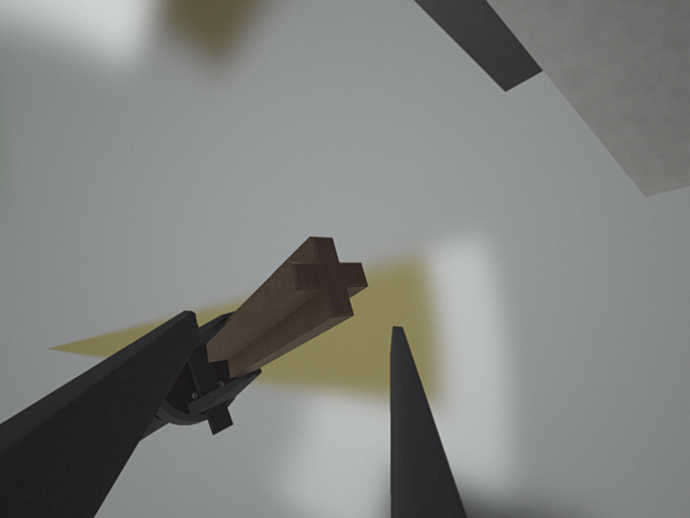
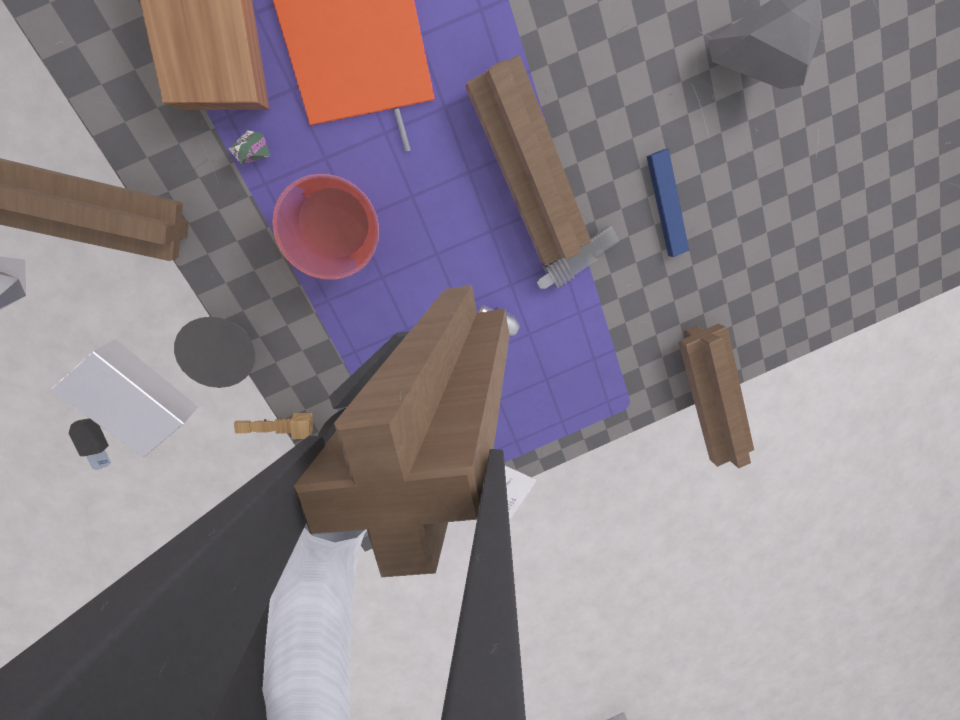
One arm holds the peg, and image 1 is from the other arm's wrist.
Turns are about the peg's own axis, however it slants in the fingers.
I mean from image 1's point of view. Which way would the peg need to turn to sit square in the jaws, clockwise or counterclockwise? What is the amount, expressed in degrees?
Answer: 12.0 degrees counterclockwise
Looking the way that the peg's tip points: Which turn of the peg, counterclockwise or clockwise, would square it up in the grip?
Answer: Clockwise
